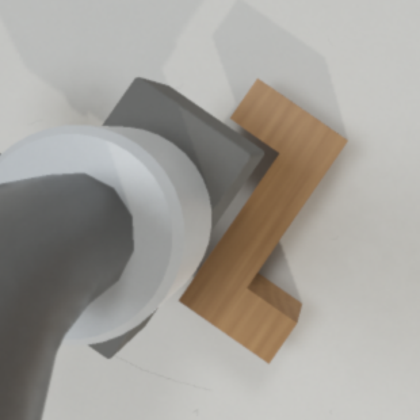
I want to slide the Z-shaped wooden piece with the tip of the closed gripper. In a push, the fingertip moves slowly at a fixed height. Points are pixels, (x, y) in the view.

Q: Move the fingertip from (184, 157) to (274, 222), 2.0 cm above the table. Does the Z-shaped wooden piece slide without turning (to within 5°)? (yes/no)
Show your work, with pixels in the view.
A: In the view, it goes mostly right.
The center of mass is at (267, 215).
The push's line passes through the center of mass.
Pushing right, through the center of mass, slides it with almost no turn.
Answer: yes
